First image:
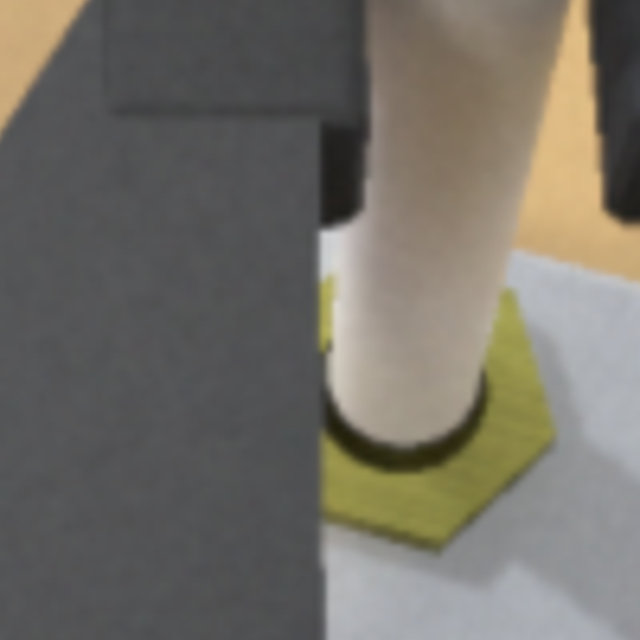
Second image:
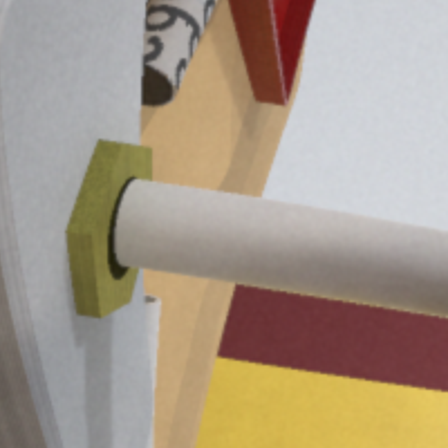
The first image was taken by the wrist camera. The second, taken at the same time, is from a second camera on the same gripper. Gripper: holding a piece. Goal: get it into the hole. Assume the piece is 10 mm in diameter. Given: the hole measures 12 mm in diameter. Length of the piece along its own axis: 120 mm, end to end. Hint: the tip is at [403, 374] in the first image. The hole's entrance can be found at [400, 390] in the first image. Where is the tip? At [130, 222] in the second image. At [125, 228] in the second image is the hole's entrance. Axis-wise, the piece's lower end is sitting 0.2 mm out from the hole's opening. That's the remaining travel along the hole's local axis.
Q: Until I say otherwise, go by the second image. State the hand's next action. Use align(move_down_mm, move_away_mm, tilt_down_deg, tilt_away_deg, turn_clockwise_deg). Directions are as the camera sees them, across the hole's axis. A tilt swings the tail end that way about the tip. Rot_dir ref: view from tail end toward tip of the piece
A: align(0.7, -0.8, 0, 0, 0)
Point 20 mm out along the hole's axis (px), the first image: [419, 269]
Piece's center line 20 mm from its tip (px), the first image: [423, 251]
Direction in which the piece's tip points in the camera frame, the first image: [0.00, 0.52, 0.86]
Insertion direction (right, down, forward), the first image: [0.00, 0.52, 0.86]
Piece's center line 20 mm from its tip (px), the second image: [294, 248]
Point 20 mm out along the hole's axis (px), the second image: [291, 254]
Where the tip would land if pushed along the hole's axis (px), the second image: [128, 222]
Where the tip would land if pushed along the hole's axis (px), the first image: [403, 375]
